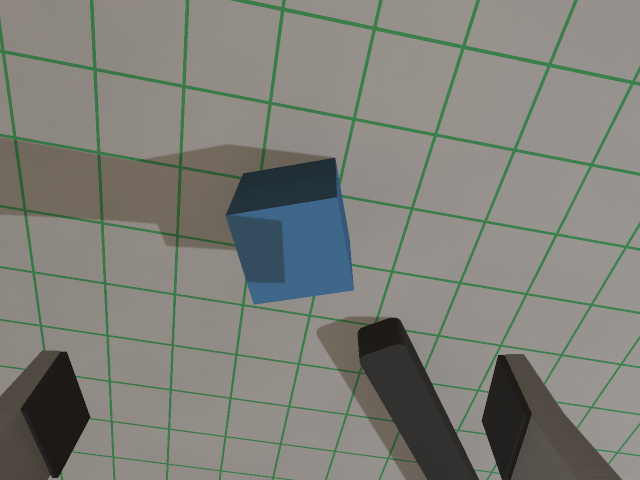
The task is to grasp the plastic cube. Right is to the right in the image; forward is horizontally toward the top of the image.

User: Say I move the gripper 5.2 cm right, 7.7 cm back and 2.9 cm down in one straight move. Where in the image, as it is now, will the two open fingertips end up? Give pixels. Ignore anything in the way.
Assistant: (306, 474) and (570, 476)

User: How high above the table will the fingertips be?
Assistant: 5.9 cm

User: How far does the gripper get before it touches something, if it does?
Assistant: All the way
